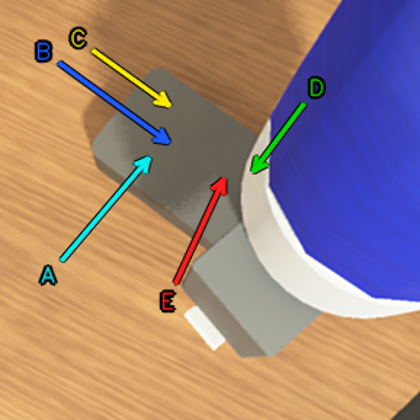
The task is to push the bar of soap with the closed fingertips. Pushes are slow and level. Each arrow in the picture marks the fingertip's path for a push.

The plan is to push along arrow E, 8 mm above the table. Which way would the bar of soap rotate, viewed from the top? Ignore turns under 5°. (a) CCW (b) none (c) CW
a

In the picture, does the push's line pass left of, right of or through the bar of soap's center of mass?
Right of it

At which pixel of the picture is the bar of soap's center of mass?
(190, 163)

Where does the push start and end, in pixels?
From (176, 282) to (223, 180)
